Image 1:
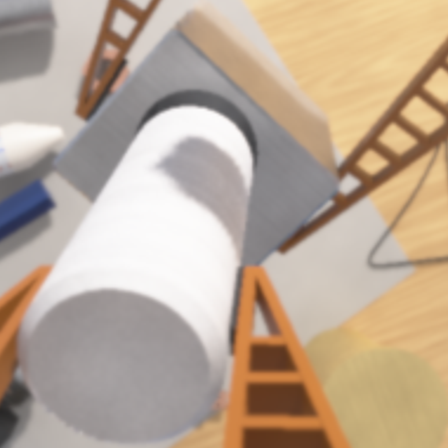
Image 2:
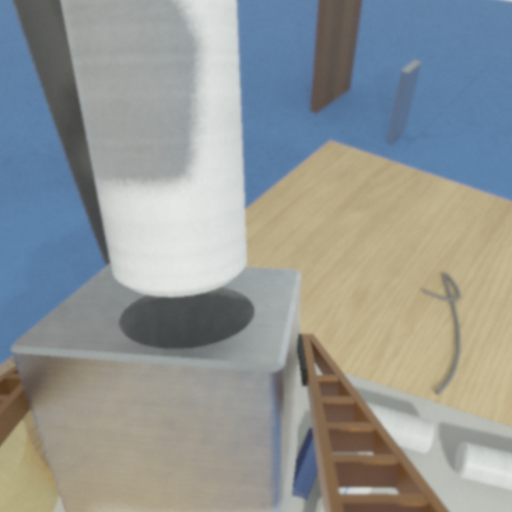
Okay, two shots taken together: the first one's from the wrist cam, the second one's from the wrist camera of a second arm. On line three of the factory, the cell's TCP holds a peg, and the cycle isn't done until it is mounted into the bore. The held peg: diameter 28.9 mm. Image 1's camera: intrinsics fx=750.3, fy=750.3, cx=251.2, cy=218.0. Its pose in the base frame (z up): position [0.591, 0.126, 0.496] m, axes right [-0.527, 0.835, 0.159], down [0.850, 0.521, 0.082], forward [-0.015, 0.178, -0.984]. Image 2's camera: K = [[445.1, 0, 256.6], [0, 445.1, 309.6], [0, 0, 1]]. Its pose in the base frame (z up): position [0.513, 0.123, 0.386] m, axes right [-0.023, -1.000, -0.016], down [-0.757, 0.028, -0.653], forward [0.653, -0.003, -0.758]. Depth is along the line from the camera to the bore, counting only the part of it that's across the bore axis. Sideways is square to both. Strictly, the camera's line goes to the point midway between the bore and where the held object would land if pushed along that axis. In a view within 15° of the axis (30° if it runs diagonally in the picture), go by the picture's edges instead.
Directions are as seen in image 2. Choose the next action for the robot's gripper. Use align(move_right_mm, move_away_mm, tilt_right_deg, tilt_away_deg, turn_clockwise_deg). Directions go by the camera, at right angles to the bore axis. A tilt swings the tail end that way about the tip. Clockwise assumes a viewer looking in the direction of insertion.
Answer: align(0.4, 0.2, 0, 0, 0)
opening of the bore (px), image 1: [195, 150]
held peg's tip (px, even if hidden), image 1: [192, 164]
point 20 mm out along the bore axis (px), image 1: [185, 177]
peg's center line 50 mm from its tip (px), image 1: [159, 256]
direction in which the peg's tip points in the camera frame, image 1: [0.05, -0.39, 0.92]
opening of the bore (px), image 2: [188, 312]
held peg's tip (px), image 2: [181, 272]
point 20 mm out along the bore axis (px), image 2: [179, 229]
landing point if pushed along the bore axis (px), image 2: [186, 313]
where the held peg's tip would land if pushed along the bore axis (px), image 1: [197, 150]
